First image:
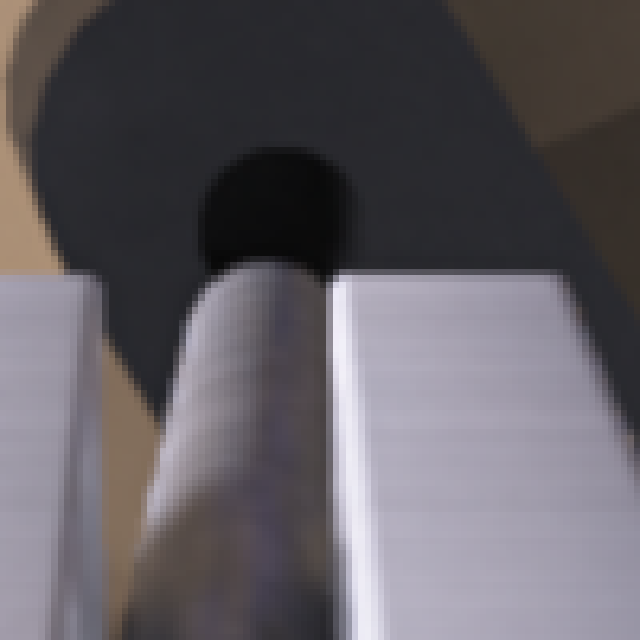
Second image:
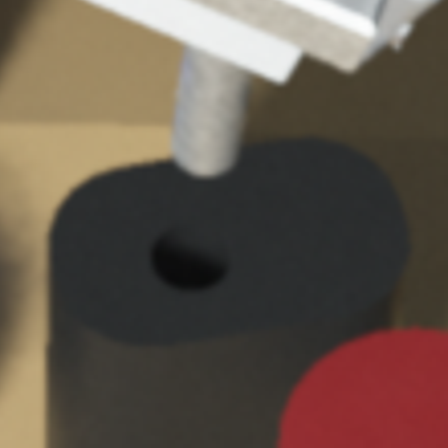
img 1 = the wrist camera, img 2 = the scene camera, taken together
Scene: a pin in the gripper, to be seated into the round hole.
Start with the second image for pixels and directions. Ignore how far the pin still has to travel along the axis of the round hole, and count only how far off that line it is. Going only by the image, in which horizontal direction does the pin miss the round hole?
Rightward

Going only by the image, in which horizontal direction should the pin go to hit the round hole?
Leftward

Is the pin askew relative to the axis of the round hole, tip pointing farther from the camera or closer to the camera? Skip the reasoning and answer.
farther

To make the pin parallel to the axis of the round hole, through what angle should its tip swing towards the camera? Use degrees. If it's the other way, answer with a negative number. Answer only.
8.5

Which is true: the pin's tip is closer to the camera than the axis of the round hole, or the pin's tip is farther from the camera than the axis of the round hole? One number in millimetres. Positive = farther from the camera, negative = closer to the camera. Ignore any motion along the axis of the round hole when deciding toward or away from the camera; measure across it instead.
-3

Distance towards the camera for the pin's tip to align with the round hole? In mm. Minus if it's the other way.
-3

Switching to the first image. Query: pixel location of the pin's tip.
[268, 344]

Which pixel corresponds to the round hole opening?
[281, 230]

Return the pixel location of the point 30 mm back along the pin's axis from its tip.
[240, 569]

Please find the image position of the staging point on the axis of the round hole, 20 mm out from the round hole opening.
[335, 289]

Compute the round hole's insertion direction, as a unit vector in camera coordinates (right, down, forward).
[-0.09, 0.01, 1.00]

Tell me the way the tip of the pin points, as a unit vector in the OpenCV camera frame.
[0.04, -0.07, 1.00]

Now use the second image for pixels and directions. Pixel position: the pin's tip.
[205, 143]

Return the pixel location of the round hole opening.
[190, 258]

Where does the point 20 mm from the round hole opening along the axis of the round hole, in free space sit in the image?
[197, 134]

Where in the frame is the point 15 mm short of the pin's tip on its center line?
[217, 66]

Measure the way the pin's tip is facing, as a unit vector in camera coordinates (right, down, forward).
[-0.04, 0.49, 0.87]

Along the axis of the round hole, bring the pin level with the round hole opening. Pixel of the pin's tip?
[196, 287]

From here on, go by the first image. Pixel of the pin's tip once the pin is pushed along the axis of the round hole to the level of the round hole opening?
[215, 268]
